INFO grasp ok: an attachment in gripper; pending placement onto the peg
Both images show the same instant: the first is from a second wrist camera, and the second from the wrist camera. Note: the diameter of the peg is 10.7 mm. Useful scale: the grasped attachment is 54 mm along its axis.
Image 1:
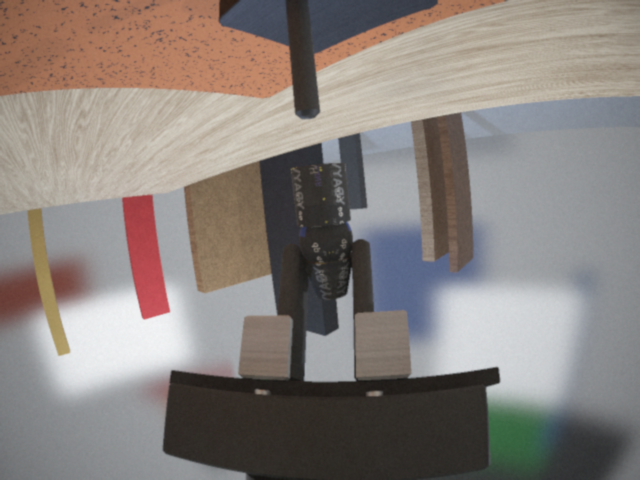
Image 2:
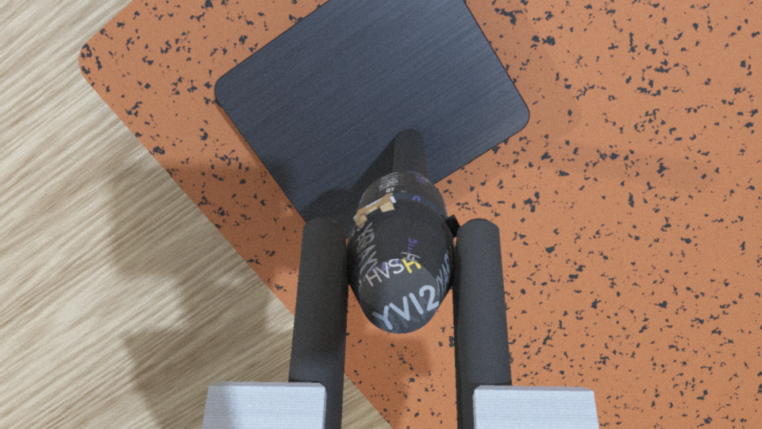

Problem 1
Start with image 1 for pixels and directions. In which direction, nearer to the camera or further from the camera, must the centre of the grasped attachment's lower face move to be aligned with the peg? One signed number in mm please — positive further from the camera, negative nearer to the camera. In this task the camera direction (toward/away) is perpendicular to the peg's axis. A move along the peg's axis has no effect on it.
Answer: +0.6
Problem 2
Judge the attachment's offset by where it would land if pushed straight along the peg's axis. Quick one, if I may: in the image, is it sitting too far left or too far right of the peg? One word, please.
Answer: right
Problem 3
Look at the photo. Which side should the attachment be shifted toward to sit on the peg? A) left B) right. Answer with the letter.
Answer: A
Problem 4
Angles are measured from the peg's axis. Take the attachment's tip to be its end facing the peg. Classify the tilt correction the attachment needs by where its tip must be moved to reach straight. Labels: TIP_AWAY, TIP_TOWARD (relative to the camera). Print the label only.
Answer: TIP_AWAY
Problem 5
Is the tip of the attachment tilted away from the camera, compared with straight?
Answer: No
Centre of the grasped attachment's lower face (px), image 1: (317, 166)
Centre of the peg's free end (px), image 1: (308, 117)
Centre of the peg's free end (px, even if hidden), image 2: (410, 191)
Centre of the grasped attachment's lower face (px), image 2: (402, 215)
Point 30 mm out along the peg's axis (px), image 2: (411, 226)
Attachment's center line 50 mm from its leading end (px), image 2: (399, 288)
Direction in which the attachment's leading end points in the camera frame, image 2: [0.04, -0.25, 0.97]
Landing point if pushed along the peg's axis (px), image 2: (402, 192)
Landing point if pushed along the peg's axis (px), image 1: (313, 116)
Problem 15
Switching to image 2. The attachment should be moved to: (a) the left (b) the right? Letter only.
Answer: b
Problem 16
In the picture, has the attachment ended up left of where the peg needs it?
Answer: Yes
